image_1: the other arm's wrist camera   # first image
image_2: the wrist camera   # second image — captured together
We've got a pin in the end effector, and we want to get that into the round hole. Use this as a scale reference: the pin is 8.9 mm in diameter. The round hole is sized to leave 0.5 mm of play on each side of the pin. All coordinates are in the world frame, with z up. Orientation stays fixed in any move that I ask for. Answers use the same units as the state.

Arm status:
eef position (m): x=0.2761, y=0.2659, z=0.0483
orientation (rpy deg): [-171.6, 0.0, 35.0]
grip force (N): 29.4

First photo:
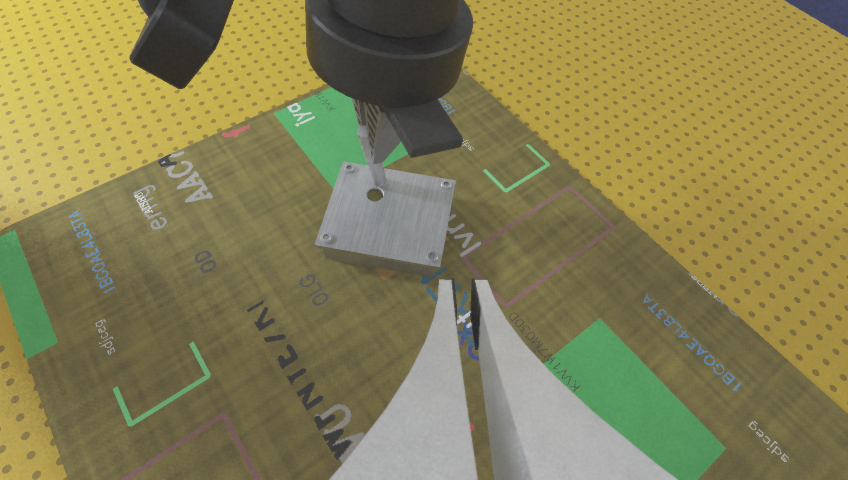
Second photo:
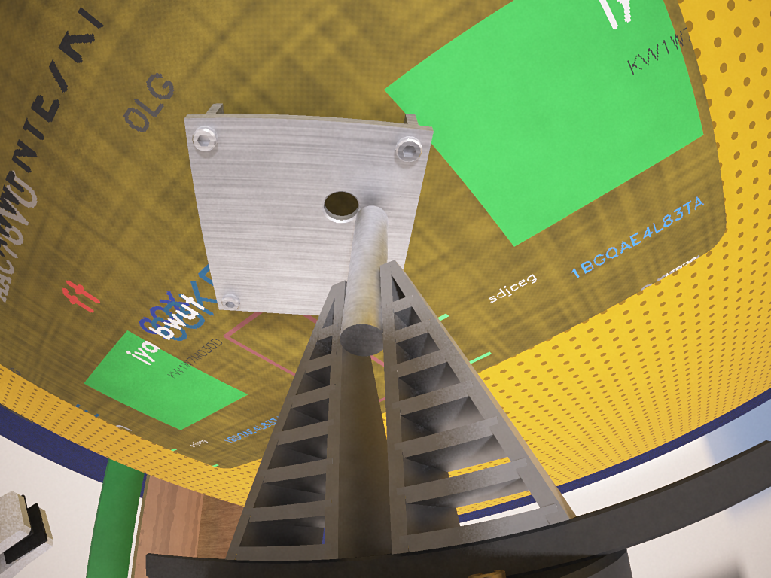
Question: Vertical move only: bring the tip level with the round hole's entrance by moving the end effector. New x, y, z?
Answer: x=0.2761, y=0.2659, z=0.0448
